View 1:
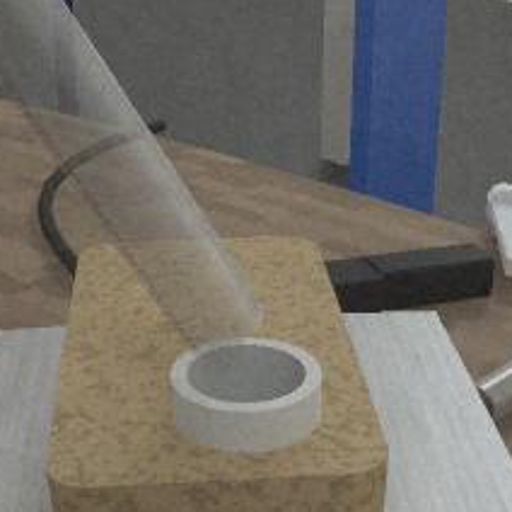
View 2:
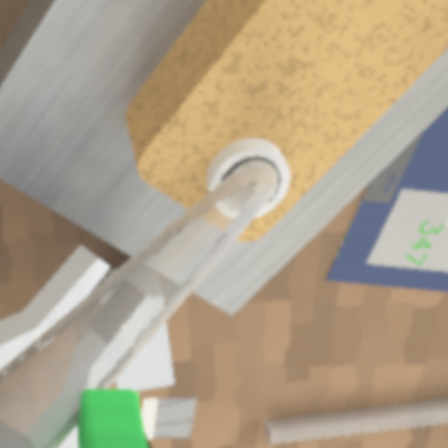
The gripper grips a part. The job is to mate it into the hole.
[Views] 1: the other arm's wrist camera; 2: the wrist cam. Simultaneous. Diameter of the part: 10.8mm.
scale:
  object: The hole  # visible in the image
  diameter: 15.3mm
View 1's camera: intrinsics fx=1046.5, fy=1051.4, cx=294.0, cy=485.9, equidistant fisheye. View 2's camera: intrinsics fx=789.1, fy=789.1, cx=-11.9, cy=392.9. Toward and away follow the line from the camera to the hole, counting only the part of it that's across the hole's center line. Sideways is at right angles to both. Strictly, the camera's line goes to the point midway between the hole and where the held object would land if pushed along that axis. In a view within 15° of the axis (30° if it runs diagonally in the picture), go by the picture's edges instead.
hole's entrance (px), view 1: (246, 372)
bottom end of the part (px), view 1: (227, 329)
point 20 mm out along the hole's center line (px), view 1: (245, 224)
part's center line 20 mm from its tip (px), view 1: (143, 205)
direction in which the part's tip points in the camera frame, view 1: [0.47, 0.66, 0.58]
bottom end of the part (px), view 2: (254, 182)
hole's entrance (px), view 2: (249, 185)
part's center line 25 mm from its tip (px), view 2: (232, 205)
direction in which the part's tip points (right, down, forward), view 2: [0.46, -0.40, 0.79]
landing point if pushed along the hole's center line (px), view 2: (250, 173)
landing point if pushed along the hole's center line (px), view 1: (227, 364)
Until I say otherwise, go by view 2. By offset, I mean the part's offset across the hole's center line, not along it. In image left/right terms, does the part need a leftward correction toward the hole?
Yes
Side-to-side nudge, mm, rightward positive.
-1 mm
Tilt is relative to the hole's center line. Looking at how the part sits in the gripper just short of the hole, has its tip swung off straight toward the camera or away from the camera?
Its tip has swung 26° away from the camera.
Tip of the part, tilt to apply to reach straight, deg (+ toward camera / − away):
26°
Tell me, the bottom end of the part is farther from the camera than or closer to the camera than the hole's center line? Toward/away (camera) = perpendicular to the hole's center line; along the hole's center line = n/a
closer
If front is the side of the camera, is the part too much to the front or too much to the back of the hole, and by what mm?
Too much to the front, 3 mm.
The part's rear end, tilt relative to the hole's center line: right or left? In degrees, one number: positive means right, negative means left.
-14
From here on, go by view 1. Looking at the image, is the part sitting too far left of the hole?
Yes
